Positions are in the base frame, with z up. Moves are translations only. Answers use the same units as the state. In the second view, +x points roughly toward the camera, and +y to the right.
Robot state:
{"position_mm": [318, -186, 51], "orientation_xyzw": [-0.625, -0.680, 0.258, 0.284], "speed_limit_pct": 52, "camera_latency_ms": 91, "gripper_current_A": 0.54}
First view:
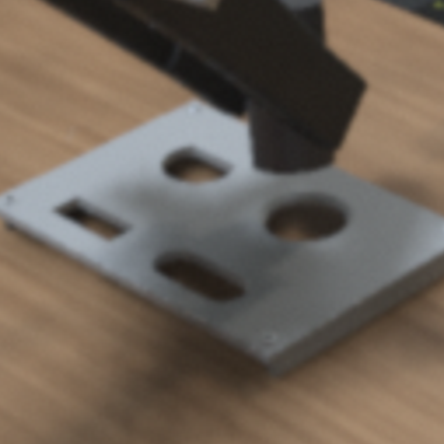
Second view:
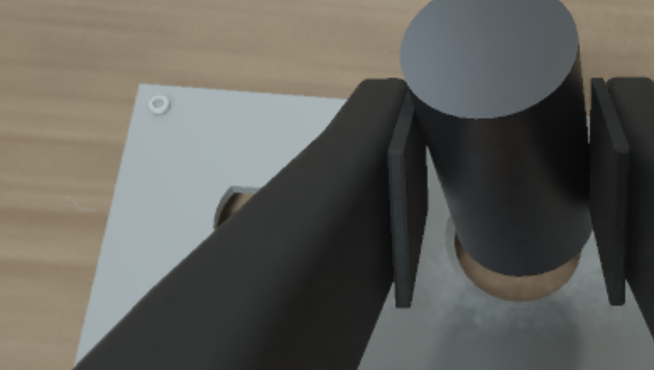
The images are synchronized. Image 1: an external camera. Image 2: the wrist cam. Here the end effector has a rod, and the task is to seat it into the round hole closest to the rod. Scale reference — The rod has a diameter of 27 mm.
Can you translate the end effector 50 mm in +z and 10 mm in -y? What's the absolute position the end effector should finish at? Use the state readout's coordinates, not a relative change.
[318, -196, 101]
